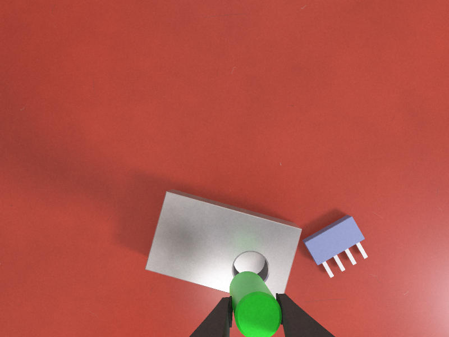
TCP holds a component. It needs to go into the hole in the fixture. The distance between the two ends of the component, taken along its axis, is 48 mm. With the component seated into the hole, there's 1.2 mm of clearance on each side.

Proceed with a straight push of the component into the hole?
Not yet. Tilt the component's rear end 3° left and 5° down in the image, pivoting on its tip. Move the component 3.2 mm right and 1.6 mm up in the image. Then push it straight in.
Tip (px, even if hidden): (247, 289)
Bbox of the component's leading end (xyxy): [231, 272, 262, 305]
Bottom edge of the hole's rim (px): (250, 287)
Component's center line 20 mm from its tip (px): (251, 298)
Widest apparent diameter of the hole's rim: 35 px
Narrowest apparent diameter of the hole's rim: 35 px
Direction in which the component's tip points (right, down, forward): [-0.03, 0.09, 1.00]
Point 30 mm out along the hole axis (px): (253, 285)

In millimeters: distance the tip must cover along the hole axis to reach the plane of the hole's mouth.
Hard to tell from nearly end-on: about 23 to 47 mm. A side view would settle it.
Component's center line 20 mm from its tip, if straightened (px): (248, 302)
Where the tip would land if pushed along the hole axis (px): (245, 272)
